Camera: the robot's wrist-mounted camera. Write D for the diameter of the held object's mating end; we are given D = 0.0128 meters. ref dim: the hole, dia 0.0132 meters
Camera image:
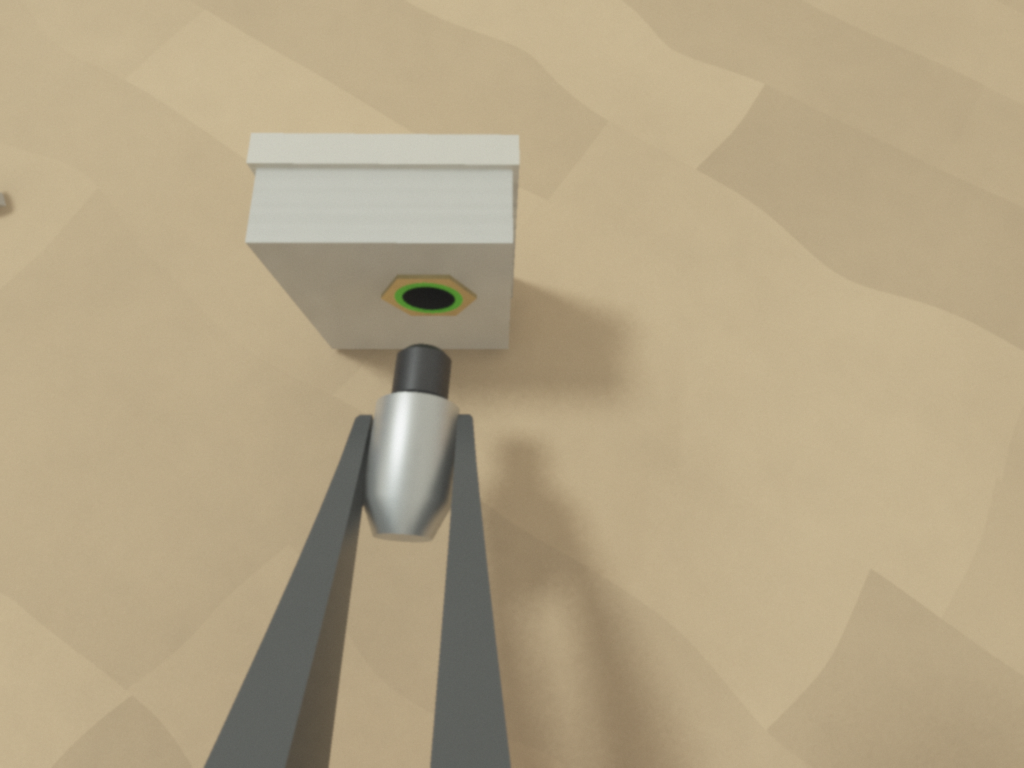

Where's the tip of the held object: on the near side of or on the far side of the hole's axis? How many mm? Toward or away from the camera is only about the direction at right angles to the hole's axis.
3.0 mm to the near side

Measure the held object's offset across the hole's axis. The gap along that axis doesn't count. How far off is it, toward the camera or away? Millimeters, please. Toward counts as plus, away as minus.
+3.0 mm

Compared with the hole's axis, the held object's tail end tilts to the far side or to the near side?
near side

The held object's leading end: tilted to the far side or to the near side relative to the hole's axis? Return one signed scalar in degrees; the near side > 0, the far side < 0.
-6

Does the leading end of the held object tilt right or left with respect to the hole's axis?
right

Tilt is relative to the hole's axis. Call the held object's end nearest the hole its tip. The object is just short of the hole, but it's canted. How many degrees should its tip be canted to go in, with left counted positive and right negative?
+4°

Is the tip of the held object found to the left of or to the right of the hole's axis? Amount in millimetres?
0.4 mm left

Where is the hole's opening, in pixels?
(428, 298)

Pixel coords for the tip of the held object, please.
(425, 352)

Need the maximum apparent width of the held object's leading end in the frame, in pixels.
39

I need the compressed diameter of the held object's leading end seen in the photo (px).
17

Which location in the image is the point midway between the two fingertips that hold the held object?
(416, 418)

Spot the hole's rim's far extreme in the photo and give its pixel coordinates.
(428, 310)

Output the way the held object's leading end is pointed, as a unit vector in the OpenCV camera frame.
[0.05, -0.92, 0.40]

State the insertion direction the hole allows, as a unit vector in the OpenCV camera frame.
[-0.01, -0.96, 0.30]

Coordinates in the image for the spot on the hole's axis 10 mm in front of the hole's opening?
(427, 336)

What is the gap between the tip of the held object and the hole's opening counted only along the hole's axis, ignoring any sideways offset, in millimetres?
15.4

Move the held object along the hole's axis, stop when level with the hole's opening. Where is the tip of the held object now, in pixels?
(427, 293)
